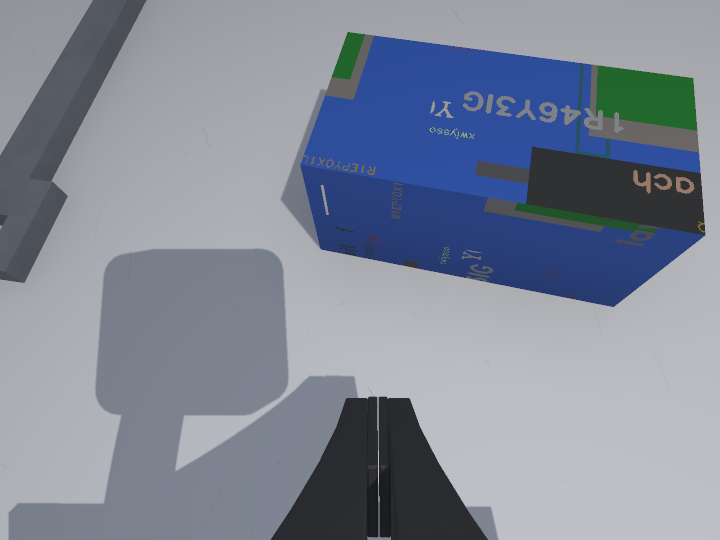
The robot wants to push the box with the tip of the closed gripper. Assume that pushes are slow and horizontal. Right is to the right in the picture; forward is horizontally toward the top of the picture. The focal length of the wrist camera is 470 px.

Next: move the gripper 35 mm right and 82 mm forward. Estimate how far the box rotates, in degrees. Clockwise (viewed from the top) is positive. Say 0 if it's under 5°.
0

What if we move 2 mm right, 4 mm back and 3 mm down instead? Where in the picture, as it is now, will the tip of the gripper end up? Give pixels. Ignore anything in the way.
[385, 443]

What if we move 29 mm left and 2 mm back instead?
[261, 433]
